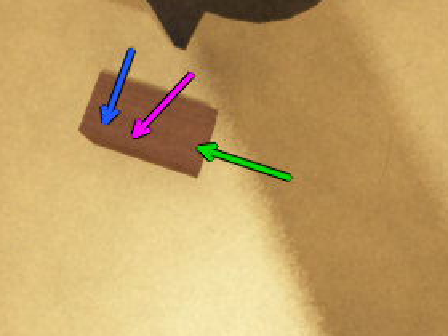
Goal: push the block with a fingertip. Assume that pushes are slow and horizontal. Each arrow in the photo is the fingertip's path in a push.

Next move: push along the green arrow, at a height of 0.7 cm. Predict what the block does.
It slides along with almost no turn.
